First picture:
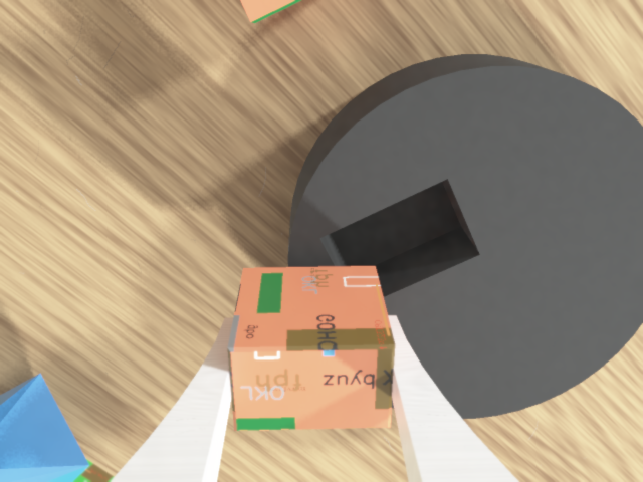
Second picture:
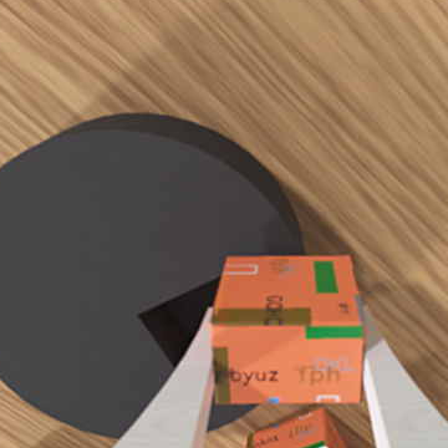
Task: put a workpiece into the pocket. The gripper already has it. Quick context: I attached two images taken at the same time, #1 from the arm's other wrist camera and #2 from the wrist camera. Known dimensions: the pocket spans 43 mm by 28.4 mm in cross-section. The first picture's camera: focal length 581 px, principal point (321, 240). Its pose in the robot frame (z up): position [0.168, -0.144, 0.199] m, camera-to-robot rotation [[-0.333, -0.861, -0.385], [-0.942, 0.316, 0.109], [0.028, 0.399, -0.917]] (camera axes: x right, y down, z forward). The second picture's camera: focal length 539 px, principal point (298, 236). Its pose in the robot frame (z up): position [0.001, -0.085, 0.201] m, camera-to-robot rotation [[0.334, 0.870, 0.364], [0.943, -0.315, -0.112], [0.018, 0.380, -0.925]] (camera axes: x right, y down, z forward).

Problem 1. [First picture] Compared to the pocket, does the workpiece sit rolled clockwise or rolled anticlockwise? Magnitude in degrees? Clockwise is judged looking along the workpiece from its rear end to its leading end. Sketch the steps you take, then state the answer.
Across its leading end, its midline runs from (248, 303) to (370, 300)
Matched to the pocket, that would run from (256, 325) to (365, 277)
So it's rolled about 26° clockwise
Final answer: clockwise, 26°

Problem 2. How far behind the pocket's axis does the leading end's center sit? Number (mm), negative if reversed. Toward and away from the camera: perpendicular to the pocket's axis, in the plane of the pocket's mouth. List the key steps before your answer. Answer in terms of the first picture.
The first picture: leading end at (309, 301), pocket at (400, 246)
The second picture: leading end at (289, 290), pocket at (209, 321)
Let g be the gap along the axis, d the offset away from the first picture's camera, and s the offset to the right in the first picture
s ≈ -31.3 mm
In the first picture it looks 6.5 mm out along the axis: 0.44 g + 0.88 d + 0.18 s = 6.5
In the second picture it looks -16.3 mm out along the axis: 0.53 g - 0.76 d + 0.38 s = -16.3
Solving: g = 6.7 mm, d = 10.5 mm
Final answer: 10.5

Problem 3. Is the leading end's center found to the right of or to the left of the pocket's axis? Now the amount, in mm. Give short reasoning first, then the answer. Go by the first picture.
Leading end at (309, 301), pocket at (400, 246)
Gap along the axis ≈ 6.3 mm
Pushed straight in, it lands at (309, 292)
Its miss has a component of 97.8 px to the left
Scale that way ≈ 3.12 px/mm
Offset = 97.8 / 3.12 = 31.3 mm
Final answer: left, 31.3 mm
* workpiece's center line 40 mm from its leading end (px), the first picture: (311, 382)
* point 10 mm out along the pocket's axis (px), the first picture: (405, 260)
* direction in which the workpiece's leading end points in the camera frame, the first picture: [-0.03, -0.41, 0.91]
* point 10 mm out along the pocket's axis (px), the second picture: (205, 337)
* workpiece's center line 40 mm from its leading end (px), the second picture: (288, 357)
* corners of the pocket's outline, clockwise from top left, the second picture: (136, 314), (242, 265), (280, 328), (178, 373)
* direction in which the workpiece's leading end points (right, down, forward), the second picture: [-0.01, -0.37, 0.93]
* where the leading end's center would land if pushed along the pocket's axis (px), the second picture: (289, 281)
